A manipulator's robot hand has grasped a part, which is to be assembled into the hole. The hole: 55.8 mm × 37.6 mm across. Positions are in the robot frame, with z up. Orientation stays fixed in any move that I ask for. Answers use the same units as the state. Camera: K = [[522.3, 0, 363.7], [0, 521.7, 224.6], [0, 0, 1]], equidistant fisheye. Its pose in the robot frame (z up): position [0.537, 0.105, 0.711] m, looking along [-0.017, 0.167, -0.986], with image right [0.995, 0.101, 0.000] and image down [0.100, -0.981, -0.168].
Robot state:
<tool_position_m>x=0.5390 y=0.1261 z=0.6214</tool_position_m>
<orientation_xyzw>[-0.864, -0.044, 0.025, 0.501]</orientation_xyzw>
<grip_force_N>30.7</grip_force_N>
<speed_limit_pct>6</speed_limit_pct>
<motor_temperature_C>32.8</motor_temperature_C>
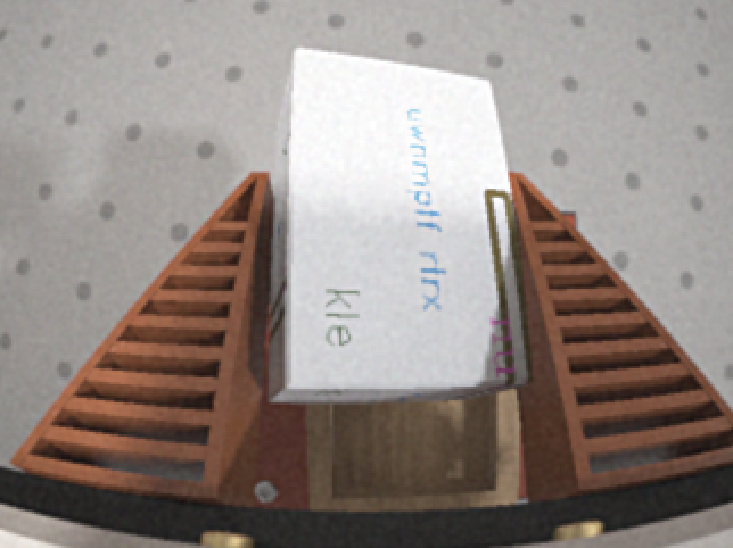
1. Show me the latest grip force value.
30.7 N
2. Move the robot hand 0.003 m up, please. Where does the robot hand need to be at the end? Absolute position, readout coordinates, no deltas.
x=0.5390 y=0.1261 z=0.6244
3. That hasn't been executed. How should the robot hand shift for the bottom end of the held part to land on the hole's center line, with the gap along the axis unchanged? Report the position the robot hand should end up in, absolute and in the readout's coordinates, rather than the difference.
x=0.5519 y=0.1018 z=0.6214
